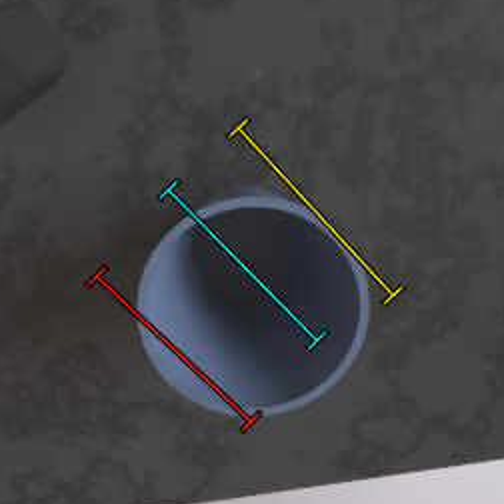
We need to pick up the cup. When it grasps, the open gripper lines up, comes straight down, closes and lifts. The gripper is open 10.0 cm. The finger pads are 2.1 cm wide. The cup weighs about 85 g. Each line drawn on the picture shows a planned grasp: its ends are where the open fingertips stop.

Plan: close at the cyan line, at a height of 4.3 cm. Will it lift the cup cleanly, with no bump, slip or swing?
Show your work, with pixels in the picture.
Open fingertips: (168, 189) and (316, 340)
Way in: clear.
The fingers overlap it by 6.2 cm from their tips.
Width at the pads: 8.7 cm
Once gripped, the pads press on it head-on.
Weight: about 85 g
Center of mass: (247, 272), 0.1 cm horizontally from the middle of where it's gripped
The pads can hold that.
Answer: Yes
